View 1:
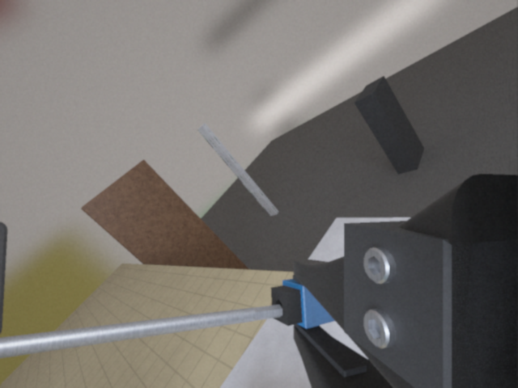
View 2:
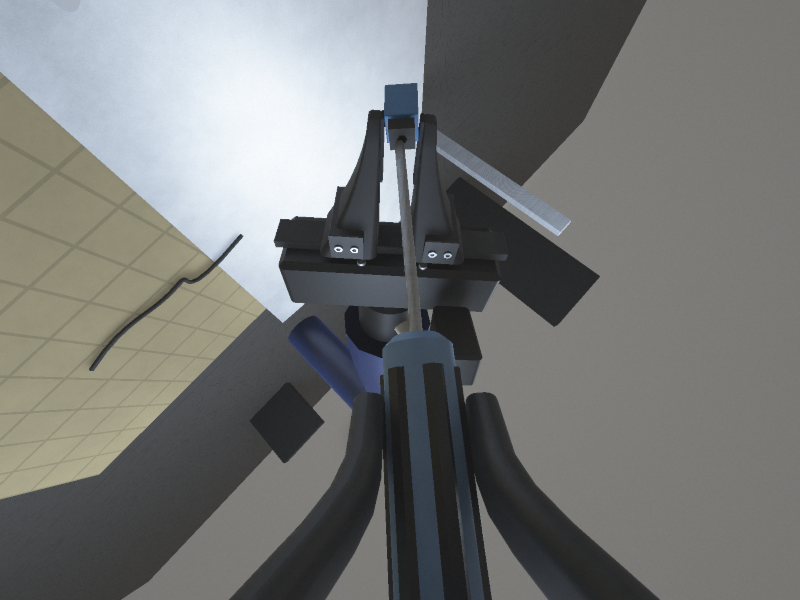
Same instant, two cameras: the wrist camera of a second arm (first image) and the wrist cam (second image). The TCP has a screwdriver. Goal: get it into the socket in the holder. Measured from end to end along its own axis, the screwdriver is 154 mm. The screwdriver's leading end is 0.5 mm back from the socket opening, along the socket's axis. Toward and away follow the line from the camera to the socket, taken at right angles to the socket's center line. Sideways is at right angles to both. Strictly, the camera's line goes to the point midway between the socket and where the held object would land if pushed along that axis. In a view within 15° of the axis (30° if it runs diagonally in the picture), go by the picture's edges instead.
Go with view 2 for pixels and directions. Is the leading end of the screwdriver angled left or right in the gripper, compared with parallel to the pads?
left

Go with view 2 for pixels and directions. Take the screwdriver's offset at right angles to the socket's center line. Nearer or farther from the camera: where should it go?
nearer

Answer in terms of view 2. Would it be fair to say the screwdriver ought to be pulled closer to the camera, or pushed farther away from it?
pulled

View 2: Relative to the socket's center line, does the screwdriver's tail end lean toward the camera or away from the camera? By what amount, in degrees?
0°

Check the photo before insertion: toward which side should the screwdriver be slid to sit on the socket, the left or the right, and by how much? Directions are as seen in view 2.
The right, 1.1 mm

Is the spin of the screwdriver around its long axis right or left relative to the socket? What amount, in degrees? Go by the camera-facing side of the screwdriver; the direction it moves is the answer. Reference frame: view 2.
Hard to tell from this view: somewhere between 8° left and 21° right. I'd look again from closer, or from another side.
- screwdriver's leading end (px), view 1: (280, 310)
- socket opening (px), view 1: (279, 305)
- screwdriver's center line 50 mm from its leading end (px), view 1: (102, 334)
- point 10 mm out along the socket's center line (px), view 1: (251, 311)
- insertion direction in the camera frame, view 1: [0.88, 0.02, 0.47]
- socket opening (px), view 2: (402, 139)
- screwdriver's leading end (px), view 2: (399, 143)
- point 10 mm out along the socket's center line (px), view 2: (402, 158)
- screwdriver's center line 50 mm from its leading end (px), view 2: (409, 252)
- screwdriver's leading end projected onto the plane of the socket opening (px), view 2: (399, 142)
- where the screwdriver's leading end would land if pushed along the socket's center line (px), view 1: (281, 310)

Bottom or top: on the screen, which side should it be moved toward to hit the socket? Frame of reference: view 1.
top

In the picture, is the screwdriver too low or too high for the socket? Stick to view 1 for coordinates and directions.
It's too low in the picture.
